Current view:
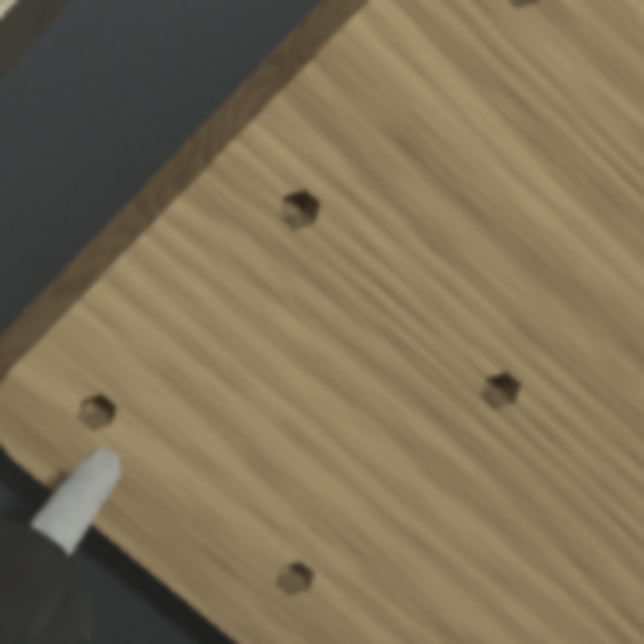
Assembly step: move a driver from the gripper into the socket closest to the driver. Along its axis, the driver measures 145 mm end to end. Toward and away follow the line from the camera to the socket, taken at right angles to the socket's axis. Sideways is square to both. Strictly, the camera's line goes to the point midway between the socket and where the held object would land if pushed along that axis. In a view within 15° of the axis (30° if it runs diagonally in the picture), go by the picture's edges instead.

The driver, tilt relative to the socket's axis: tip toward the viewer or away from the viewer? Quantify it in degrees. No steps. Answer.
18° away

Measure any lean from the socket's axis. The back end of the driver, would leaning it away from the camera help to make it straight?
Yes

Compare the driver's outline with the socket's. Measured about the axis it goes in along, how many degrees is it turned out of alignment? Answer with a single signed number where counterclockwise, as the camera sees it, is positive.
+23 degrees

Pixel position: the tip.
(102, 466)

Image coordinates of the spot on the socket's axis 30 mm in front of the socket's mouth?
(126, 493)

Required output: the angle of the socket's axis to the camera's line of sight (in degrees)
24

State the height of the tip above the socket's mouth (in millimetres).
20

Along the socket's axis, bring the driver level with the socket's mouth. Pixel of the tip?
(85, 414)
